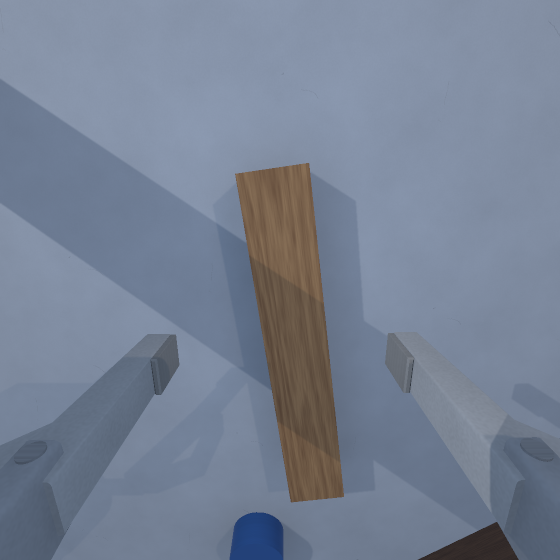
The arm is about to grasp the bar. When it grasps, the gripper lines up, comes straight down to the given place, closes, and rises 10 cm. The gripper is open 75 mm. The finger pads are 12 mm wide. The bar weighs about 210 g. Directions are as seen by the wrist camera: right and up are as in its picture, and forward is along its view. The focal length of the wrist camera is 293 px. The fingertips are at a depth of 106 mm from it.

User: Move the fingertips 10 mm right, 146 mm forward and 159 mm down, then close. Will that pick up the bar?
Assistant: No.

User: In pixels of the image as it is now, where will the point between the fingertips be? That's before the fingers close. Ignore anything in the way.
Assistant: [292, 494]

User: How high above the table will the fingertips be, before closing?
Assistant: 21 mm

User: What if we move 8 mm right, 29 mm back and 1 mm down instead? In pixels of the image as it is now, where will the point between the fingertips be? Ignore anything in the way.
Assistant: [313, 377]

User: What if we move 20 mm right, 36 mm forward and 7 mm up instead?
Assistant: [323, 315]

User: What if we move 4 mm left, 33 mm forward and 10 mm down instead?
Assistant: [272, 353]

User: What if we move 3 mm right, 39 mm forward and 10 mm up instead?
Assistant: [287, 310]

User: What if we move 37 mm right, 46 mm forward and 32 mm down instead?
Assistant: [352, 389]

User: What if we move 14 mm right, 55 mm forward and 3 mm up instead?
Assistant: [307, 320]

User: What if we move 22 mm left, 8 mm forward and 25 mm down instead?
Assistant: [225, 407]
